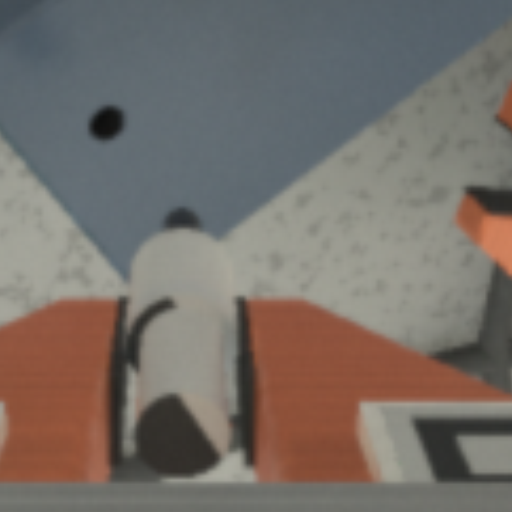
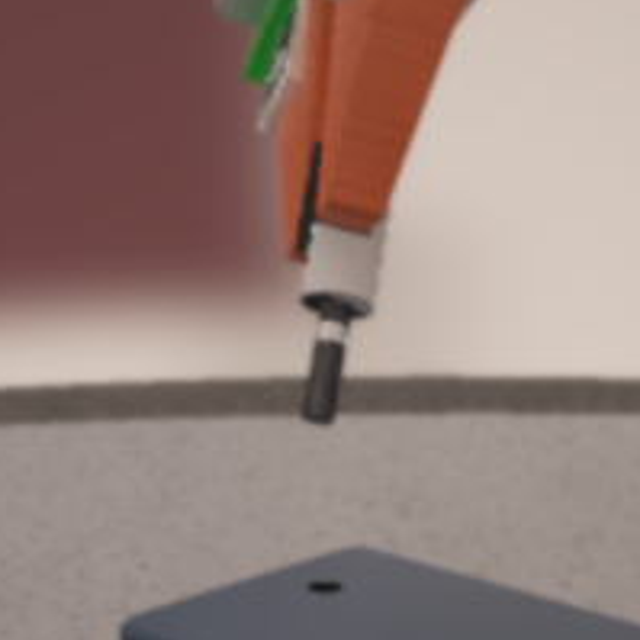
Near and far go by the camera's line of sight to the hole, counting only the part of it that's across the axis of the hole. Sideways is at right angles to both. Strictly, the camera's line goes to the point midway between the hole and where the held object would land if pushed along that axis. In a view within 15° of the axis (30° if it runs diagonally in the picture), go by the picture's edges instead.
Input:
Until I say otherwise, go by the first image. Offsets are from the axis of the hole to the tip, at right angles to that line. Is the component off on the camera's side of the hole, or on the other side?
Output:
the other side
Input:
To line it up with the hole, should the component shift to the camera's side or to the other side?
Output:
the camera's side
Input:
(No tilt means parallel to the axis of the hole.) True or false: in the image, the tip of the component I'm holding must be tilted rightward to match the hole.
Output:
False
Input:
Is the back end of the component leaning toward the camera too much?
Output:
Yes
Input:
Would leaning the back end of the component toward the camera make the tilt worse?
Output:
Yes
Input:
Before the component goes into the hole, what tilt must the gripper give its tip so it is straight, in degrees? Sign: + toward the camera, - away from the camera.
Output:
+26°
